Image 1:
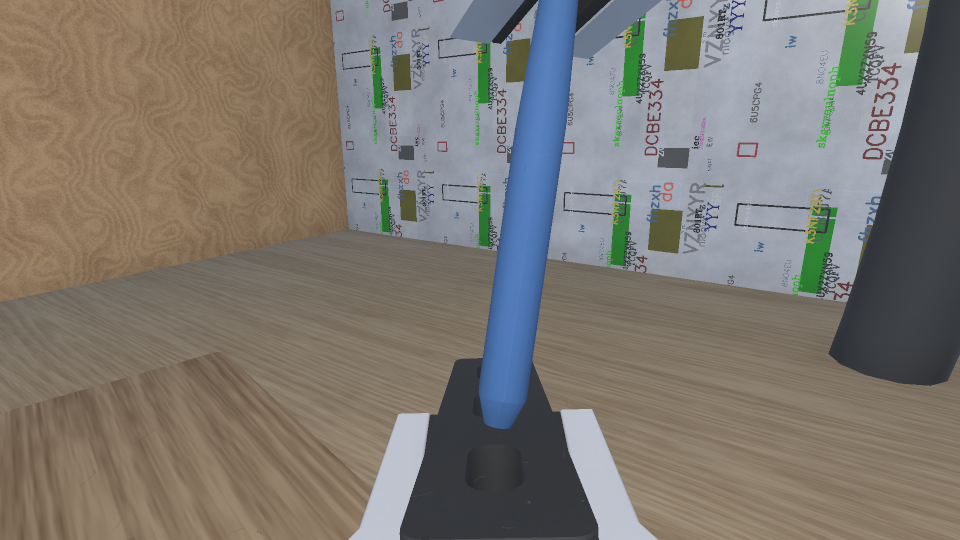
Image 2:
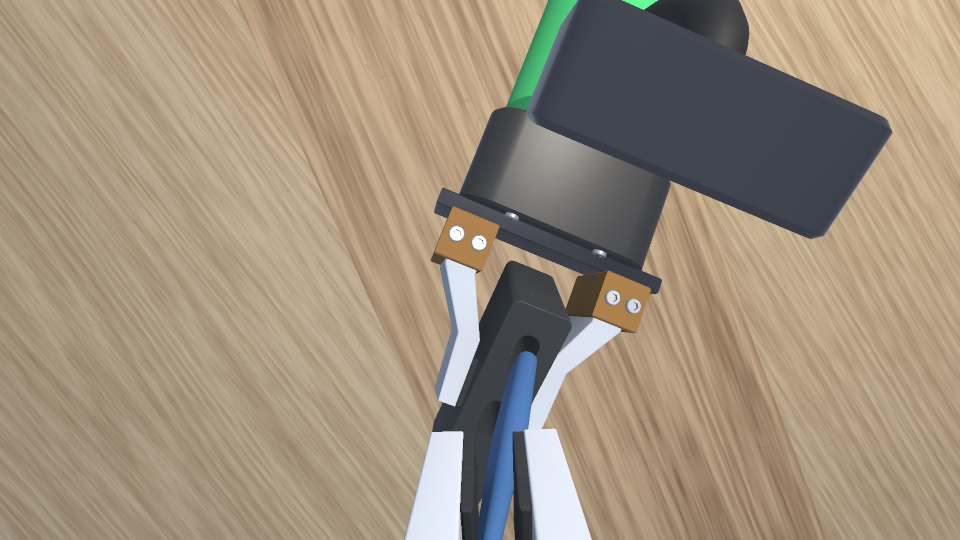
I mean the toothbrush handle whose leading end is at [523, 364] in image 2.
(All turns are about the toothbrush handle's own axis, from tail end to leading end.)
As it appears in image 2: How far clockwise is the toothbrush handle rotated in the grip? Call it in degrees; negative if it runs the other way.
25
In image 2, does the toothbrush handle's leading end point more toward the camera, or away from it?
away
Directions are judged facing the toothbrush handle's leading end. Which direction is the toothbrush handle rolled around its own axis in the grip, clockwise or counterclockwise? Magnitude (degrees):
counterclockwise, 25°
